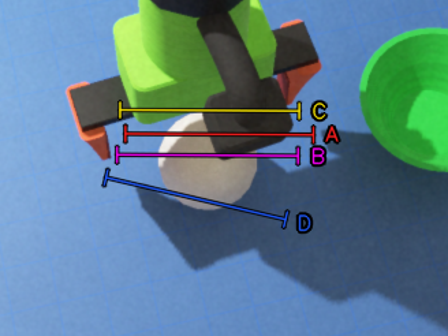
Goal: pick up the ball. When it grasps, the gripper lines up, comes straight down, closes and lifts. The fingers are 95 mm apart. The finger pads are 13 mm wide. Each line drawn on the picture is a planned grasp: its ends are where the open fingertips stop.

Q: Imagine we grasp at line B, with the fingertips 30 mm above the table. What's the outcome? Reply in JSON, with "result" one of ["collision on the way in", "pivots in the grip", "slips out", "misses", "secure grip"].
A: {"result": "secure grip"}
